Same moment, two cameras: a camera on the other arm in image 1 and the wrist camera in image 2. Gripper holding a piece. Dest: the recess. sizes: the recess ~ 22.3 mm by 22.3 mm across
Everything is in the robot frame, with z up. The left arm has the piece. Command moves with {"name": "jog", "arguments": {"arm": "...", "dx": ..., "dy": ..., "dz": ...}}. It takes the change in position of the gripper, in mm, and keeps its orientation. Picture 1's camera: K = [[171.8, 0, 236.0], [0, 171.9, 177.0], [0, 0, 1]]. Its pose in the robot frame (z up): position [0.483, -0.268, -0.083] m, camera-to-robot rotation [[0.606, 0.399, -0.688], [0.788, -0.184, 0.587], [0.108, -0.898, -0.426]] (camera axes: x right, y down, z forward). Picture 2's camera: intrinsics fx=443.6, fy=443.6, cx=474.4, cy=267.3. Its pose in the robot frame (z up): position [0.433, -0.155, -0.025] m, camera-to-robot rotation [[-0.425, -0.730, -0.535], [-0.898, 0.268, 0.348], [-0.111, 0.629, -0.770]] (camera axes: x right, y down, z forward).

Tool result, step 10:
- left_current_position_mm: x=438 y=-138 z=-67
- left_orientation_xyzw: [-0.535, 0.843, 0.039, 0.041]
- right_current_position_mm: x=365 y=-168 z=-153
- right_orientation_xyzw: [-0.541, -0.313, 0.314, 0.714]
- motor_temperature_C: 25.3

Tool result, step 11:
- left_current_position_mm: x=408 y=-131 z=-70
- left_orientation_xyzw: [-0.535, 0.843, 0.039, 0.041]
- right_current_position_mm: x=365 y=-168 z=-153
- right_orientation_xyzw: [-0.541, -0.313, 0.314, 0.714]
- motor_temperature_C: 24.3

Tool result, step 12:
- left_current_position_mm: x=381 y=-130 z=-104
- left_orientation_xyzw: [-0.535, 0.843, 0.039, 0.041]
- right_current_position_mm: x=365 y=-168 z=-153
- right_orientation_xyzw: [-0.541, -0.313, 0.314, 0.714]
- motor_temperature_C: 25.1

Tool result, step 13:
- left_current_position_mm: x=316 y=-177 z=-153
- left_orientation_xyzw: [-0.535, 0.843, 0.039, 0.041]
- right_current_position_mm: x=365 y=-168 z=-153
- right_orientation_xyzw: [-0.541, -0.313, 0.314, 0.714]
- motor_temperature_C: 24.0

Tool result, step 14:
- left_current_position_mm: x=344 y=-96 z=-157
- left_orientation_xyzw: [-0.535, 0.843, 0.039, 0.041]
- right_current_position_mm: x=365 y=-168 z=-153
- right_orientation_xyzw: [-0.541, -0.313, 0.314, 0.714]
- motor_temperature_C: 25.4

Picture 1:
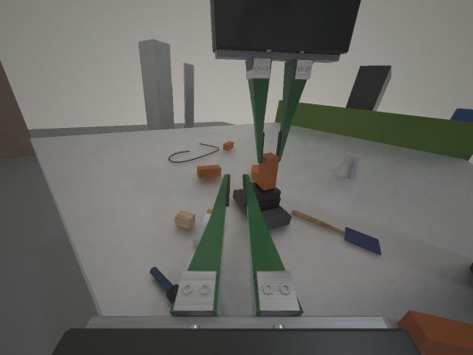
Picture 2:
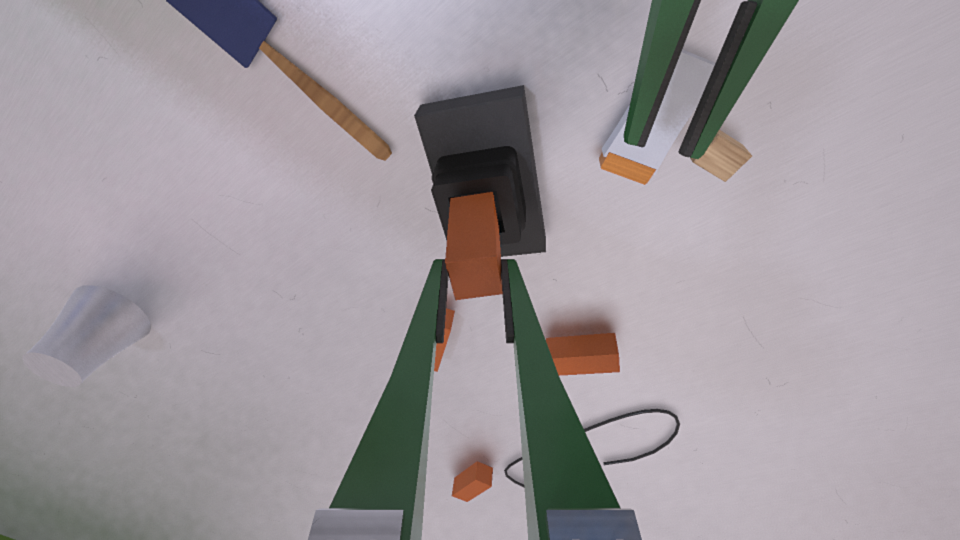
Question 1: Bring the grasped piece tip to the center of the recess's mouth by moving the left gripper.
{"name": "jog", "arguments": {"arm": "left", "dx": -3, "dy": 1, "dz": -3}}
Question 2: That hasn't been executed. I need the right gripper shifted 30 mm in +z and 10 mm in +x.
{"name": "jog", "arguments": {"arm": "right", "dx": 10, "dy": 0, "dz": 30}}
